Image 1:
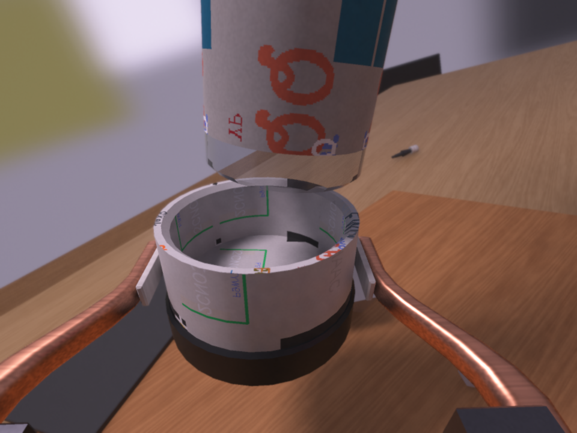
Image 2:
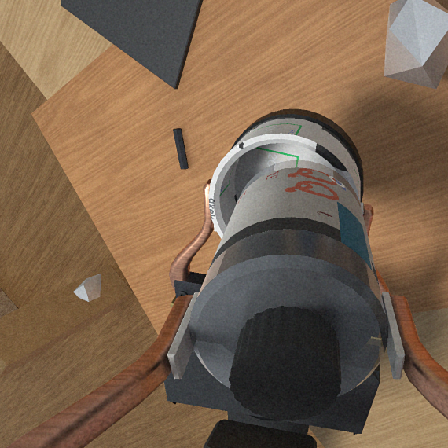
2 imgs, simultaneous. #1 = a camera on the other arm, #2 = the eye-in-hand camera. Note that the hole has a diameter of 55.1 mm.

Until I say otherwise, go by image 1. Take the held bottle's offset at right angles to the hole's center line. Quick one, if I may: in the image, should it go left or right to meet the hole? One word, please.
left
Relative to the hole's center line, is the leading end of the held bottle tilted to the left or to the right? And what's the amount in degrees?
5.3° left
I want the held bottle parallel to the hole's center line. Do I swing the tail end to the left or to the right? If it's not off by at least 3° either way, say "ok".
Left
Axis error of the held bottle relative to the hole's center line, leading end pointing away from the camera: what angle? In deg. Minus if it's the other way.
-0.5
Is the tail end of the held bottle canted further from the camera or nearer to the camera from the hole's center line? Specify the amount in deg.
0.5° further
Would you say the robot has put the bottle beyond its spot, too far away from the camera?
Yes
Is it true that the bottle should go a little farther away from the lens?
No
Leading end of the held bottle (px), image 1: [283, 165]
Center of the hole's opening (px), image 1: [259, 211]
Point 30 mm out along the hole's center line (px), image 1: [254, 114]
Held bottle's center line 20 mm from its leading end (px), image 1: [289, 97]
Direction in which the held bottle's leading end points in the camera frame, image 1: [-0.10, 0.89, 0.45]
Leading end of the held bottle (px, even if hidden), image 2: [299, 220]
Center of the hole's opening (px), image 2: [283, 212]
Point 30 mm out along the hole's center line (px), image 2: [269, 247]
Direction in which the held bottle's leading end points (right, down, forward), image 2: [0.01, -0.55, 0.84]
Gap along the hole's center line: 14 mm
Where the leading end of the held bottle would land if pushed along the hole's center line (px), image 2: [303, 205]
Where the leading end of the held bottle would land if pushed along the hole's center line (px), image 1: [283, 205]
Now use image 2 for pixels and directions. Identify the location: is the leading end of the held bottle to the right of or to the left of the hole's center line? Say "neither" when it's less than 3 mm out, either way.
Right
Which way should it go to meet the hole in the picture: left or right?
Left
